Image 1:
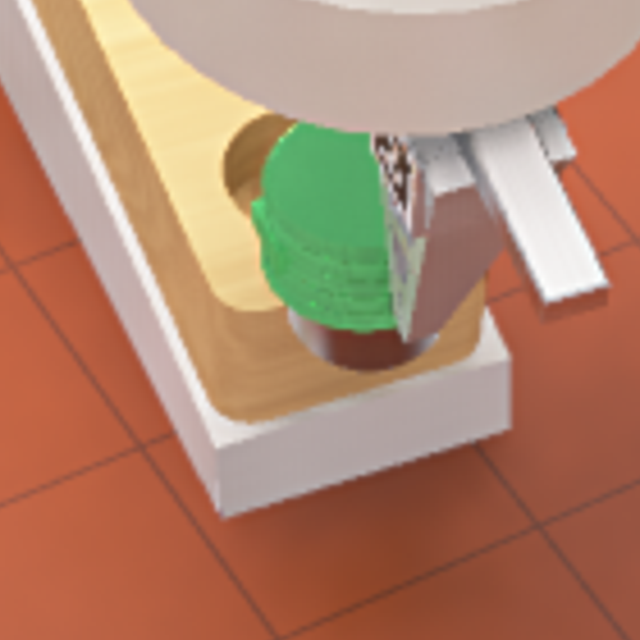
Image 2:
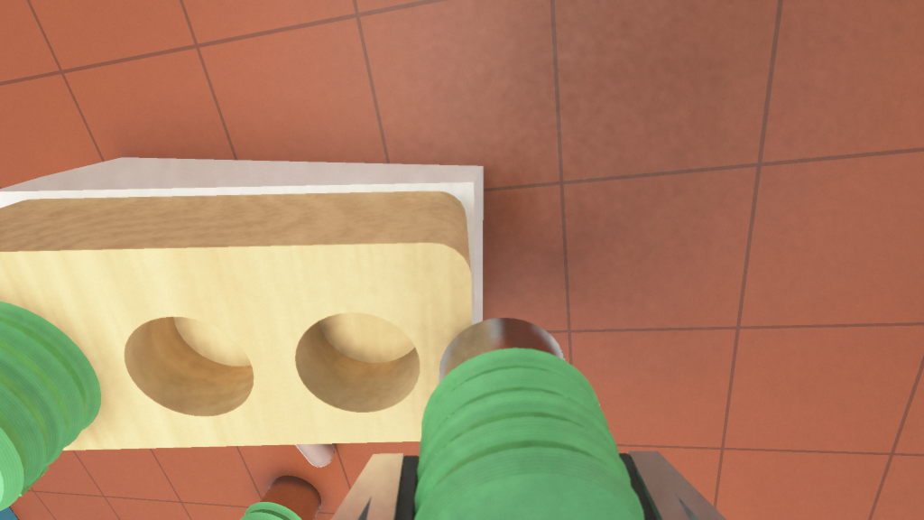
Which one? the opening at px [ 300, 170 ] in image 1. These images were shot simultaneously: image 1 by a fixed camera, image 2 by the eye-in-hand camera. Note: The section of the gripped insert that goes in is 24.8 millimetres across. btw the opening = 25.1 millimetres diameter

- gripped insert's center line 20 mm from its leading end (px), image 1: [371, 235]
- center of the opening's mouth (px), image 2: [358, 365]
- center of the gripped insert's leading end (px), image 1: [366, 308]

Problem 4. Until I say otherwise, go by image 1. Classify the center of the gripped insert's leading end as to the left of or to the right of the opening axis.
right

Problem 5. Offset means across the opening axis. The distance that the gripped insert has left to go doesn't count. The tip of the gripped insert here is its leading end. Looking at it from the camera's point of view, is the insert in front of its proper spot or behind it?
front

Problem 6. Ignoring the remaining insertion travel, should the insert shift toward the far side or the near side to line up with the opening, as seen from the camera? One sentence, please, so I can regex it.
It should shift toward the far side.
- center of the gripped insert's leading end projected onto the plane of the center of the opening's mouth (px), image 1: [366, 314]
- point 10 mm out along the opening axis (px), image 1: [302, 133]
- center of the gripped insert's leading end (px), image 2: [501, 367]

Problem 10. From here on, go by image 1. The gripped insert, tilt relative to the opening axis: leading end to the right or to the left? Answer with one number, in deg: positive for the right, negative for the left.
0
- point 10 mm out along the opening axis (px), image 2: [347, 400]
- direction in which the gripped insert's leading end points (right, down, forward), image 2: [-0.01, -0.43, 0.90]
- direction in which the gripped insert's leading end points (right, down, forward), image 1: [-0.10, 0.51, 0.85]
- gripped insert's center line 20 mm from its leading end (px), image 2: [513, 449]
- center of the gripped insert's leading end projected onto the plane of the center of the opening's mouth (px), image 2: [500, 363]
